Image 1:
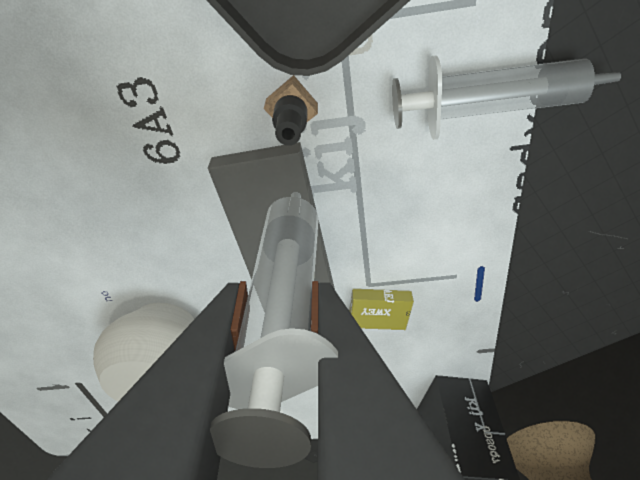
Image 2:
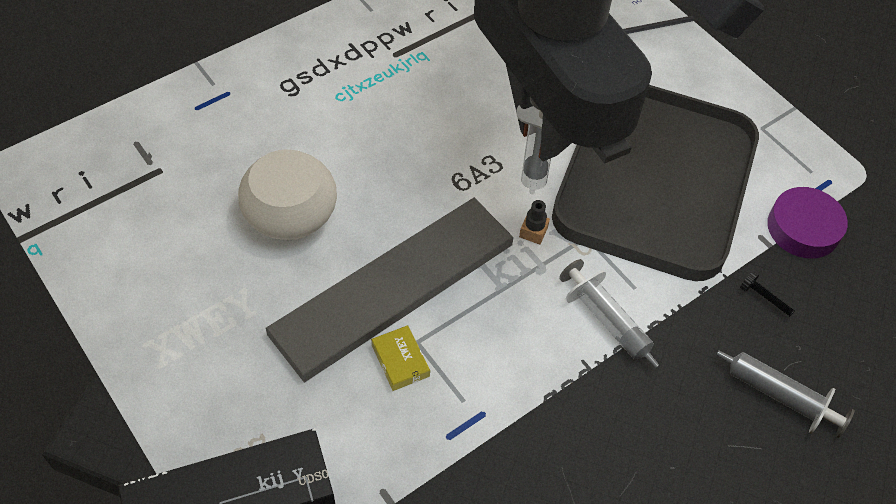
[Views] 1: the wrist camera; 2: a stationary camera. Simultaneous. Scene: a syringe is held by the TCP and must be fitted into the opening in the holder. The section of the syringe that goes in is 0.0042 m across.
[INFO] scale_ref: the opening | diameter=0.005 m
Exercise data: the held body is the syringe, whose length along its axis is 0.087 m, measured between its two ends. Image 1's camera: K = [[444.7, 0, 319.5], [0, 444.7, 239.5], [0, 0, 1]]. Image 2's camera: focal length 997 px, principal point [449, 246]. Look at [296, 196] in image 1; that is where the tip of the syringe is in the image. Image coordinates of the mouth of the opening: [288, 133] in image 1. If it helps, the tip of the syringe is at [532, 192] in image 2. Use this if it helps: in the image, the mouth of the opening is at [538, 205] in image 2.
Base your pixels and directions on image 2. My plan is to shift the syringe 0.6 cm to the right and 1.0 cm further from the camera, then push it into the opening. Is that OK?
No. Tilt the syringe's rear end 2° nearer to the camera, pivoting on its tip. Then make that move, and slide it straight in.
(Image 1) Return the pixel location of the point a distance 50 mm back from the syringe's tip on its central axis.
[280, 302]
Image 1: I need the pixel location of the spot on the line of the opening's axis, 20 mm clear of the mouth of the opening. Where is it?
[284, 160]
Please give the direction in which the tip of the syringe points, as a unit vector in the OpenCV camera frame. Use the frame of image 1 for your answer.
[0.04, -0.62, 0.78]
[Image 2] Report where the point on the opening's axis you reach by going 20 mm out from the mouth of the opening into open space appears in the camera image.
[542, 187]
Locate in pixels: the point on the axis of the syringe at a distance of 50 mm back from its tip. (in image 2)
[540, 140]
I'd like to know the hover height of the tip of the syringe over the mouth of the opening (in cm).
2.6 cm
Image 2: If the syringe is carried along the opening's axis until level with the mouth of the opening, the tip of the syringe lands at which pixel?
[527, 215]
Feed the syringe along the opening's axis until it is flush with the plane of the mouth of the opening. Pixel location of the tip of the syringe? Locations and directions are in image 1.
[298, 159]
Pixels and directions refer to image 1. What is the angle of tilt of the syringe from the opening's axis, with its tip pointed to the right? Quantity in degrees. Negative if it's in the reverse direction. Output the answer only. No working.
2
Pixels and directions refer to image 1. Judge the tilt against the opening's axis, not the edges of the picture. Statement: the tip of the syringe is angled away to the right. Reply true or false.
true
